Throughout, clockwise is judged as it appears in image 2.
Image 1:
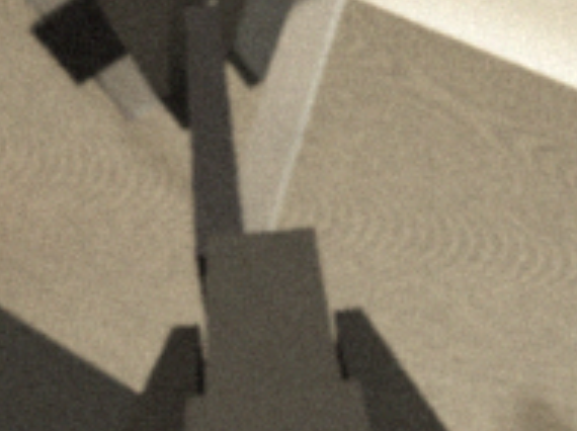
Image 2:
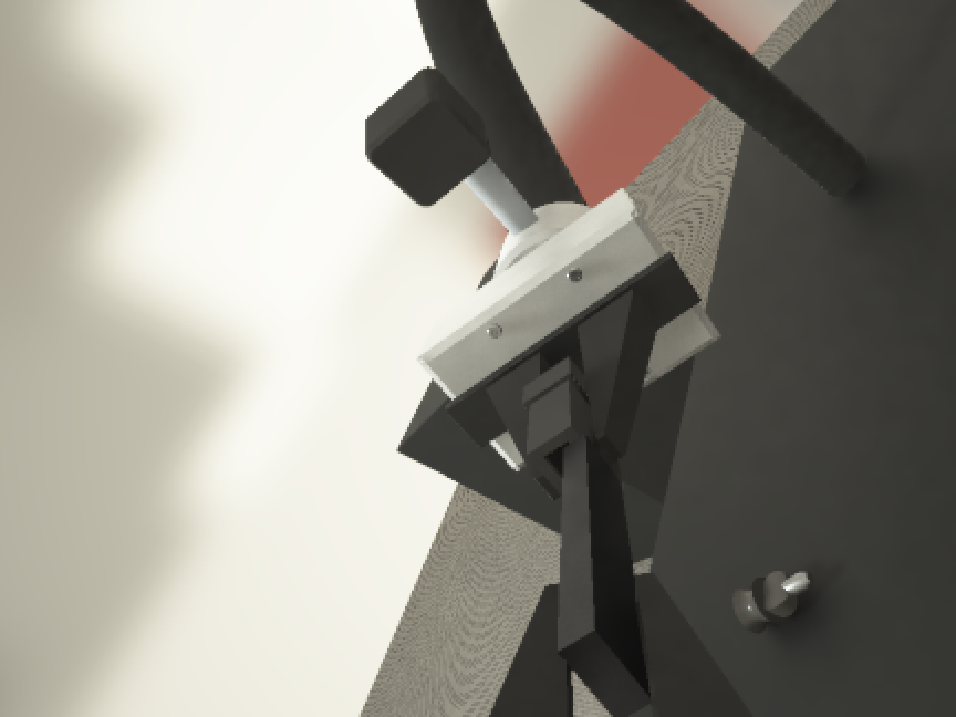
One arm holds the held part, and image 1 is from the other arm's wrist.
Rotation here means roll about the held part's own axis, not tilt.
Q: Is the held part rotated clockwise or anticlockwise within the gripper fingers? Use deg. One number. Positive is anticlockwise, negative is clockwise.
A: 28.4
